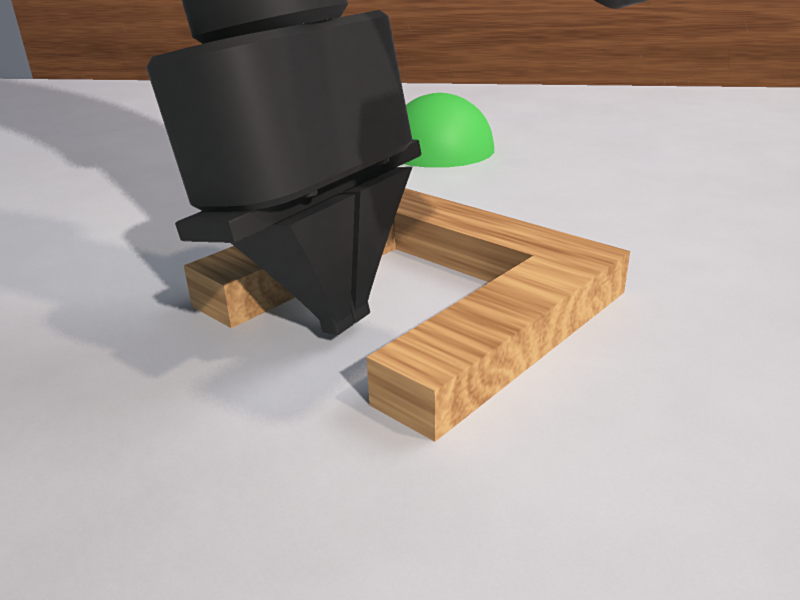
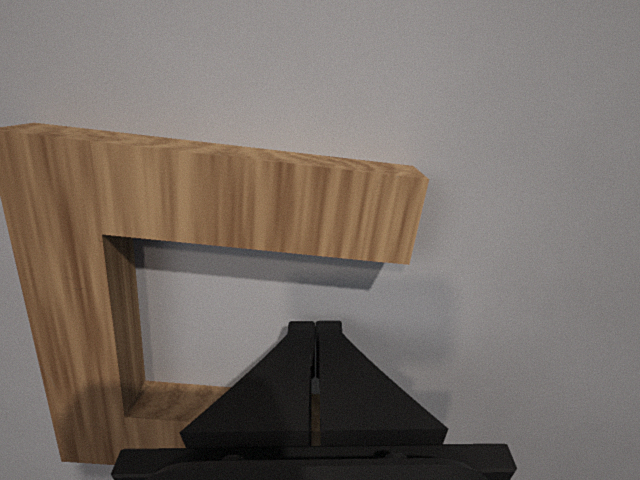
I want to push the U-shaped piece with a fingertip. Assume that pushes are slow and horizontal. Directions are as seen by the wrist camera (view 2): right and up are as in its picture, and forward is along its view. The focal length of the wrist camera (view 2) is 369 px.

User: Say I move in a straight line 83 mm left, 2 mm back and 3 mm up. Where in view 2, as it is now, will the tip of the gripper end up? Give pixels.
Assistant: (68, 319)

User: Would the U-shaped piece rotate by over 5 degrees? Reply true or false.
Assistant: false
